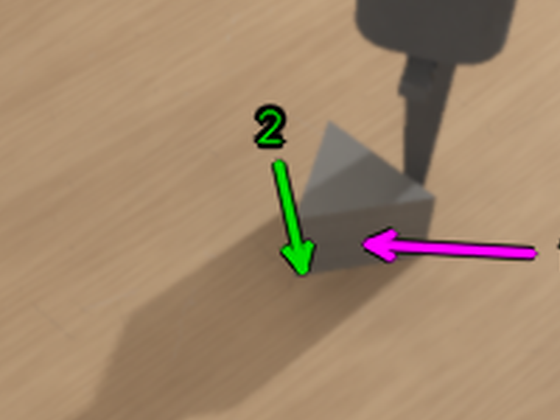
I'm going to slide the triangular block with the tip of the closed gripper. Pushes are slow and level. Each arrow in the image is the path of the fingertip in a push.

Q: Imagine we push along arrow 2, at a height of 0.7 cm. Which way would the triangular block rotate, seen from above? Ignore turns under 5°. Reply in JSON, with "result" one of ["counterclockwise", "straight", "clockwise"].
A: {"result": "counterclockwise"}

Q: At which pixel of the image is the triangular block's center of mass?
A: [350, 209]

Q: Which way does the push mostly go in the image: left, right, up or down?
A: down
